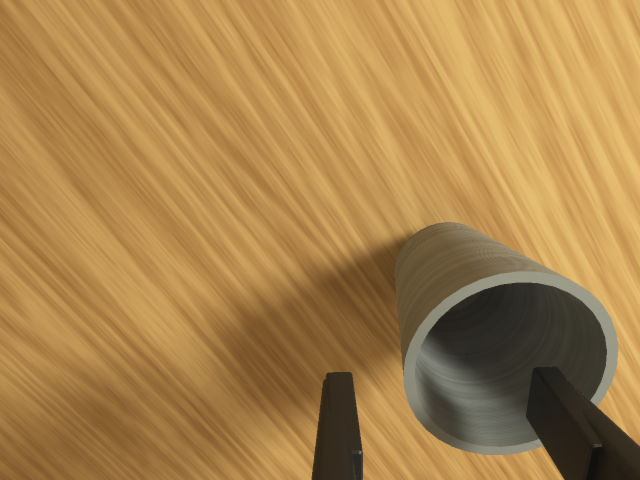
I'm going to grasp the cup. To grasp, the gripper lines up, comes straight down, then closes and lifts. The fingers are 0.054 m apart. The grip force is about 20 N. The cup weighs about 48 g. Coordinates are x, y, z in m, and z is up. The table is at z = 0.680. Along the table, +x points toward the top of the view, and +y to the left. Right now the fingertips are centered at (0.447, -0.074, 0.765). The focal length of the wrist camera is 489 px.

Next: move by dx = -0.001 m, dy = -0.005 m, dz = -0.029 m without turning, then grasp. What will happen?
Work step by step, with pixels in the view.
Open fingertips: (359, 349) and (508, 345)
Their height above the table: 0.056 m
Way in: clear.
The fingers overlap it by 0.024 m from their tips.
Width at the pads: 0.008 m
Once gripped, the pads press on it about 5° from head-on.
Weight: about 48 g
Center of mass: (469, 307), 0.030 m horizontally from the middle of where it's gripped
The pads can hold that.
Answer: It's held firmly, and lifts cleanly.

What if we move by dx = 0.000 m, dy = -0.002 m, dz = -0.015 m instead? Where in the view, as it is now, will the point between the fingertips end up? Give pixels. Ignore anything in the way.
(436, 367)

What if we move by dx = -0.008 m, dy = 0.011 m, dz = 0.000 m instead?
(402, 417)
